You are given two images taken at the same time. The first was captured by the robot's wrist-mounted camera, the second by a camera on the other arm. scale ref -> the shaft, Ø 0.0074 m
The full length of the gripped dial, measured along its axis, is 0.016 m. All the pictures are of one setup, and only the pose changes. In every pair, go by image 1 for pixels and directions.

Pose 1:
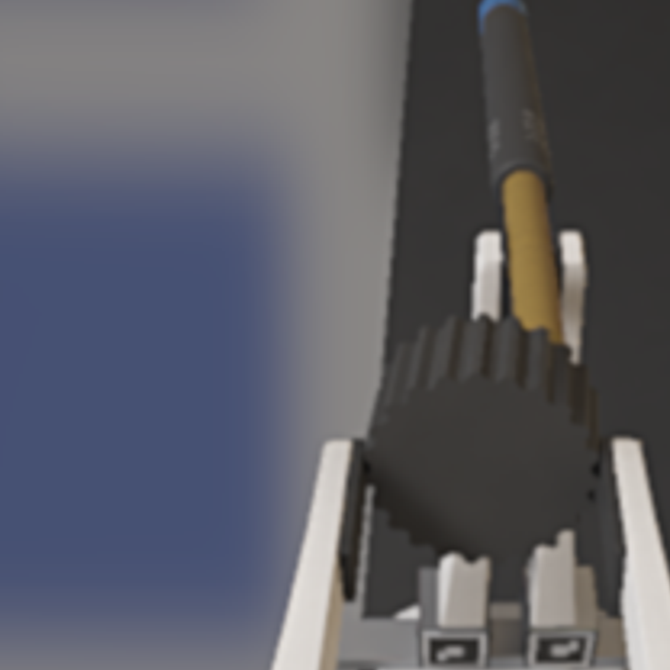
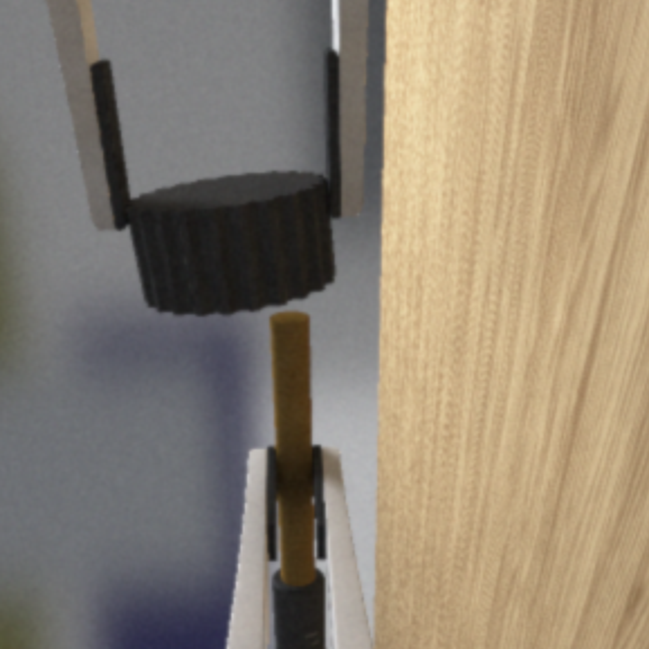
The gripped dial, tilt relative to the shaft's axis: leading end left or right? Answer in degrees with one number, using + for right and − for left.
5

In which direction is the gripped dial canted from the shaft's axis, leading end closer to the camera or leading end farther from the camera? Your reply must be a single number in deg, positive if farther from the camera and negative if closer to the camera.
1

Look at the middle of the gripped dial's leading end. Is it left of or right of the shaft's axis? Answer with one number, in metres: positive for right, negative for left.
-0.009
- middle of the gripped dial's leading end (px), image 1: (487, 411)
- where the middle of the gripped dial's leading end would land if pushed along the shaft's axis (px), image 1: (486, 383)

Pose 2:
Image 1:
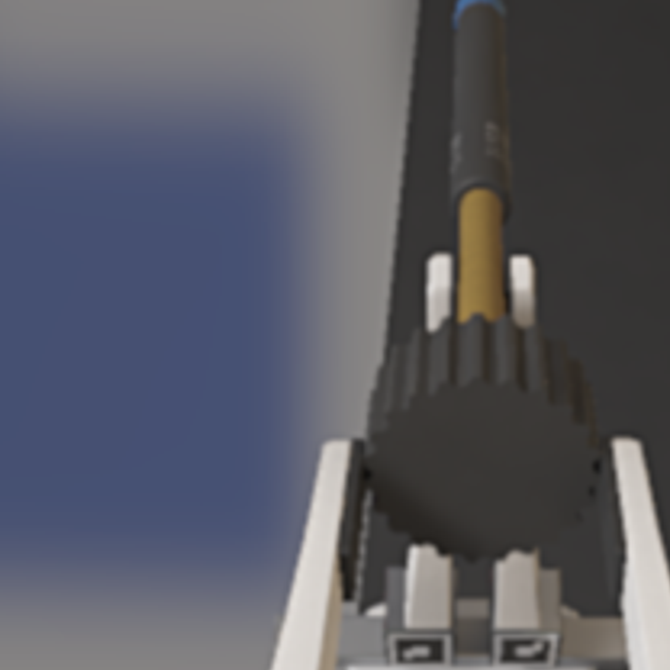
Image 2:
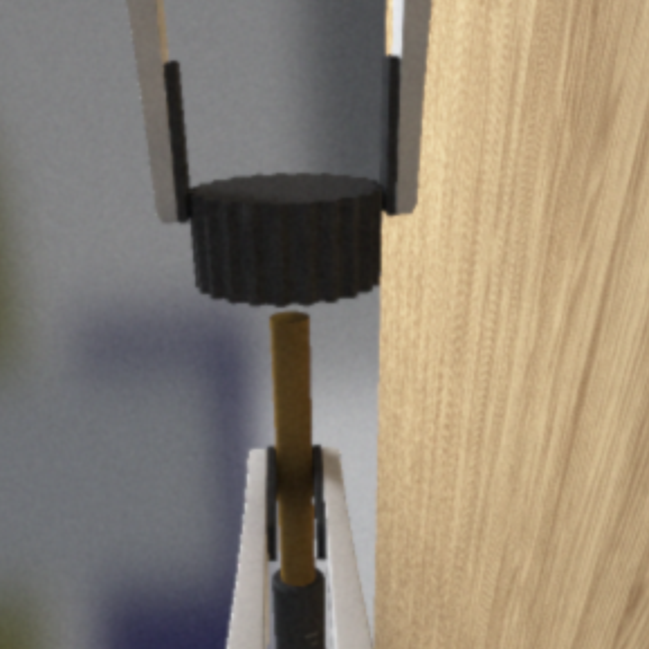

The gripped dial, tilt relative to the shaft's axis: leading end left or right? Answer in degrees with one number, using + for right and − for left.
0

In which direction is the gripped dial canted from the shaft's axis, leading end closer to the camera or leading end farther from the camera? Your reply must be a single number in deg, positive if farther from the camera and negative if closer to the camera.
0

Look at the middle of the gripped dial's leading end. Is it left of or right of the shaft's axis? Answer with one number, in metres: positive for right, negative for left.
0.000
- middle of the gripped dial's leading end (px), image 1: (481, 408)
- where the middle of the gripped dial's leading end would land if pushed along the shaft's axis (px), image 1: (481, 382)
